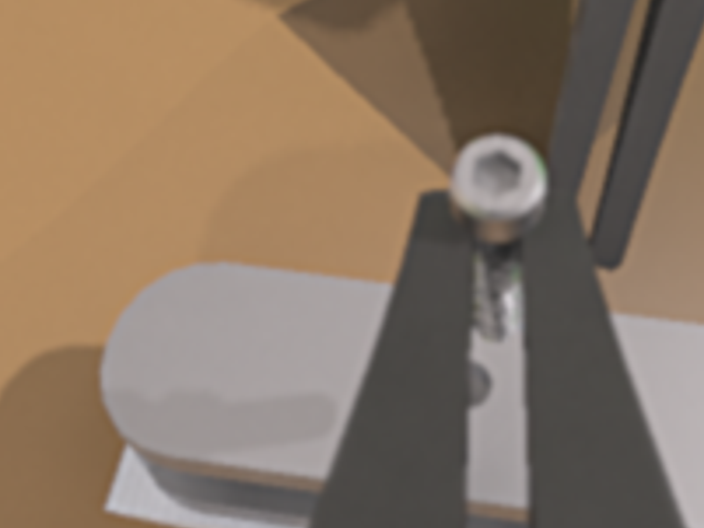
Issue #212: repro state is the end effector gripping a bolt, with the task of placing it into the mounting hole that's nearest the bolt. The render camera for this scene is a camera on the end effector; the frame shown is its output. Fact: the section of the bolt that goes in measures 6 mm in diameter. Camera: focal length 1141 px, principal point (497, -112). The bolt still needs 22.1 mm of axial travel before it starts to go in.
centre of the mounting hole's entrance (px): (468, 384)
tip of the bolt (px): (497, 319)
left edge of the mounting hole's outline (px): (444, 384)
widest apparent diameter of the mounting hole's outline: 48 px
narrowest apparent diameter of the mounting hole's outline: 47 px
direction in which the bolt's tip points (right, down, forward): [0.00, 0.70, 0.71]
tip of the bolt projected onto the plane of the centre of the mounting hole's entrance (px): (495, 388)
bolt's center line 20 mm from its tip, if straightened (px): (499, 242)
